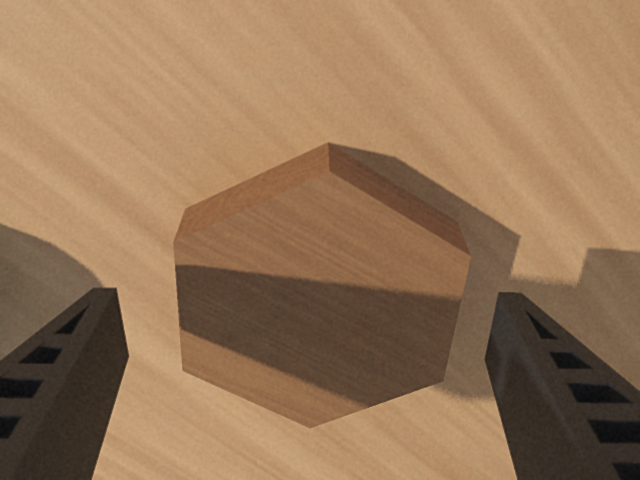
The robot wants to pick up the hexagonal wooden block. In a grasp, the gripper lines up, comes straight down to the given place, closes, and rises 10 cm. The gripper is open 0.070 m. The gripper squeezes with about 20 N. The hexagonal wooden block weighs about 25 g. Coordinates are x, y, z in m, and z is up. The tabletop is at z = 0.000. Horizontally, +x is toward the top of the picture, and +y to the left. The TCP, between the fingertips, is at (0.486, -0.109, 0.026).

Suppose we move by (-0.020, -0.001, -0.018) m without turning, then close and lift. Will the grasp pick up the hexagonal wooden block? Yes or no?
Yes

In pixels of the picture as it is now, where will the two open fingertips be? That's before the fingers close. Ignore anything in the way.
(163, 341) and (466, 344)

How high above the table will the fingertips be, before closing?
0.008 m
